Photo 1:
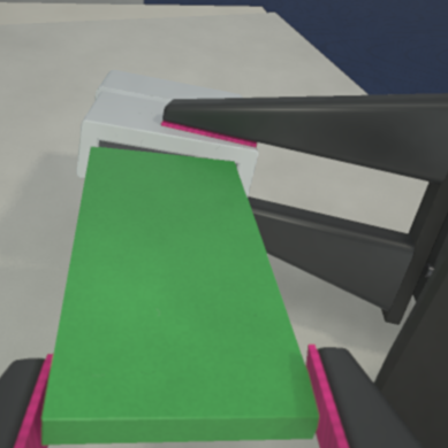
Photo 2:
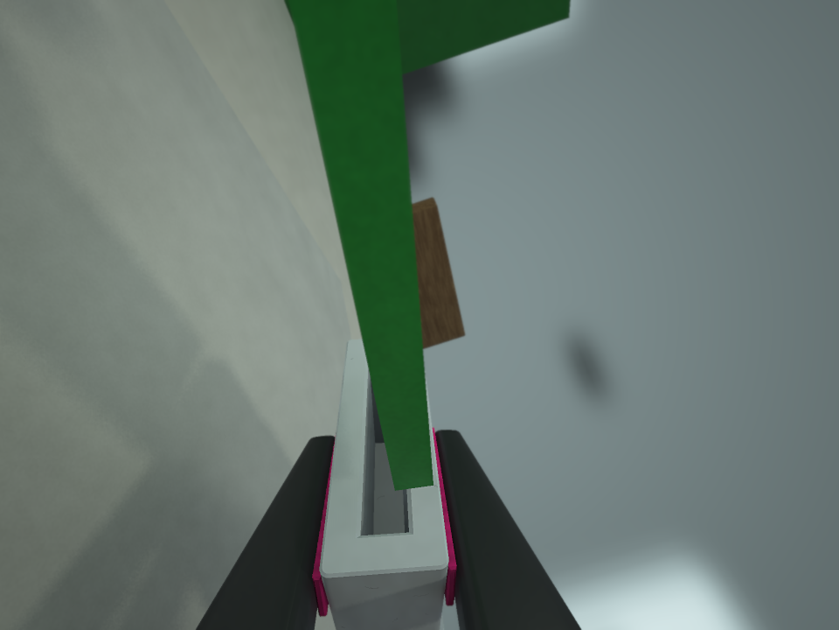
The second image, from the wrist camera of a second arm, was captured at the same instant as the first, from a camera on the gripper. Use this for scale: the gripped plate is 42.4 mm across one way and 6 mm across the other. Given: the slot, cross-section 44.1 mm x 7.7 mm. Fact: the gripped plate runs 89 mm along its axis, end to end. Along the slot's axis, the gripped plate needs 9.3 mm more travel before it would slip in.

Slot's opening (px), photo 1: [167, 164]
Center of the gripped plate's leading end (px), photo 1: [163, 162]
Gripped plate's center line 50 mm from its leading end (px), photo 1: [173, 268]
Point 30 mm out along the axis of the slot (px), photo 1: [163, 205]
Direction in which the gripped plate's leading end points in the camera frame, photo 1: [-0.15, -0.52, 0.84]
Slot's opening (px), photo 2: [384, 421]
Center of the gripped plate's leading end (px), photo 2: [403, 382]
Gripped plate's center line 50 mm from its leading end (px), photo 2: [364, 92]
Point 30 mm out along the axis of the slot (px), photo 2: [378, 296]
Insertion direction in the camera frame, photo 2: [-0.02, 0.82, 0.57]
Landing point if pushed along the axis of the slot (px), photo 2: [403, 414]
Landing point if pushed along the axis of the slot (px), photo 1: [164, 151]
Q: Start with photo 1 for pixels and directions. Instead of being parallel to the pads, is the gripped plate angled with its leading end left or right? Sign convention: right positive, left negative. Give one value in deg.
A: -5
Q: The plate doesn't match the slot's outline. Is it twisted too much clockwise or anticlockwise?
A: anticlockwise
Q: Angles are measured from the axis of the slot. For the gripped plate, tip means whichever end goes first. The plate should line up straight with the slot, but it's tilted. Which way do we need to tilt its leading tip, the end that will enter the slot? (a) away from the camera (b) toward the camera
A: a
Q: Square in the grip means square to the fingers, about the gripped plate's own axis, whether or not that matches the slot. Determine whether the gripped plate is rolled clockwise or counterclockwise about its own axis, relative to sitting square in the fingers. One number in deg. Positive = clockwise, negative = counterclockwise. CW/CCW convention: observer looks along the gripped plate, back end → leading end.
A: 9
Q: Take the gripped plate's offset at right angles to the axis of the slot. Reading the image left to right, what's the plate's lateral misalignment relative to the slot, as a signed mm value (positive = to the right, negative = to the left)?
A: -1.4 mm
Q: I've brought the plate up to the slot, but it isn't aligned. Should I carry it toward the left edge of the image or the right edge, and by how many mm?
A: The right edge, 1.4 mm
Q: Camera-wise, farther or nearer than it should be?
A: Nearer
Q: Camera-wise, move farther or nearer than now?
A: Farther
